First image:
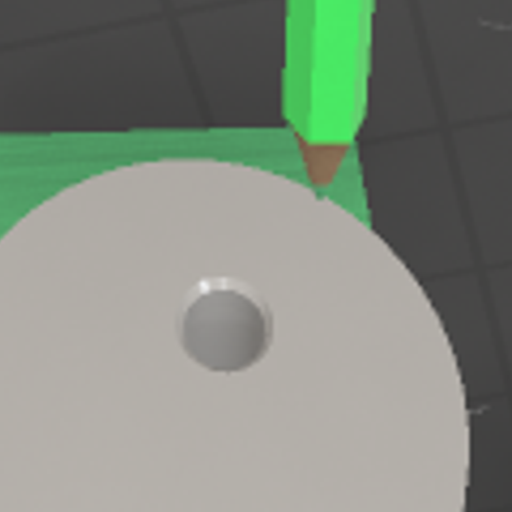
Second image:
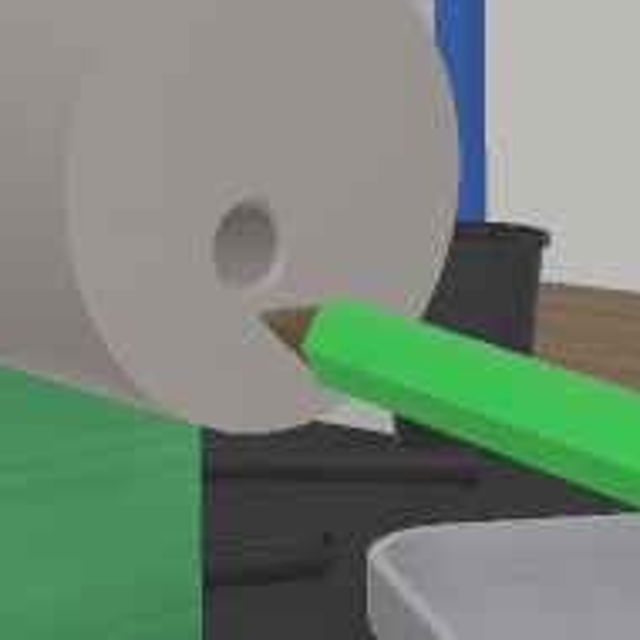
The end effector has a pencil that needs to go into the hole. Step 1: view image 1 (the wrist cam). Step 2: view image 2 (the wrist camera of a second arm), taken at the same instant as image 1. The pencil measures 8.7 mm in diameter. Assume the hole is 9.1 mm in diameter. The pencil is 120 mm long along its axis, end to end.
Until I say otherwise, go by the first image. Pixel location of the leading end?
(319, 196)
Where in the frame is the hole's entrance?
(224, 323)
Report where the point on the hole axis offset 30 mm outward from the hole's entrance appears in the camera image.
(223, 135)
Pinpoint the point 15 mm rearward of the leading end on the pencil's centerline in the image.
(325, 90)
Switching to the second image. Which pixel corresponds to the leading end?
(261, 315)
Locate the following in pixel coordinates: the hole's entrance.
(251, 247)
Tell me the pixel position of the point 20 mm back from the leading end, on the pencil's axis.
(394, 362)
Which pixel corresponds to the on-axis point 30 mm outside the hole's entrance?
(445, 281)
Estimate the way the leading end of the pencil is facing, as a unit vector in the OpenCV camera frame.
[-0.56, -0.10, 0.82]
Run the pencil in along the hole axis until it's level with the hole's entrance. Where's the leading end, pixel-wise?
(173, 295)
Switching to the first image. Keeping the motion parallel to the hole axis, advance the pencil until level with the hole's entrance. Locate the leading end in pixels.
(316, 284)
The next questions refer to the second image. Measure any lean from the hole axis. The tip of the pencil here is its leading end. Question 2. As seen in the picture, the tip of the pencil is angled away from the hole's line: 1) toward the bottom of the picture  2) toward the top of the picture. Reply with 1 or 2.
2
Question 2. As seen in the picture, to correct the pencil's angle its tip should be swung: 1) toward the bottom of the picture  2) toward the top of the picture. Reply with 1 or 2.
1
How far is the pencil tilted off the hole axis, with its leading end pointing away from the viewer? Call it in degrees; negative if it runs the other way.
0
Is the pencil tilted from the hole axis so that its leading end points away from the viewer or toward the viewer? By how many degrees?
0 deg
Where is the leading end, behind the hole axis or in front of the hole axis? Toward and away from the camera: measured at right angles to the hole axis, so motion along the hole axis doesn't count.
In front
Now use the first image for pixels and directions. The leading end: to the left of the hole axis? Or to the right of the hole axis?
Right
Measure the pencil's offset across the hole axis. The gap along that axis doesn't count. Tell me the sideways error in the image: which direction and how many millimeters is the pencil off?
Right, 10.0 mm
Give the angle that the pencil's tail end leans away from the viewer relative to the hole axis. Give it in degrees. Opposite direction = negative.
4
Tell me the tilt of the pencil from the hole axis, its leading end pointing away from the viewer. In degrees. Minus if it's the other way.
-4
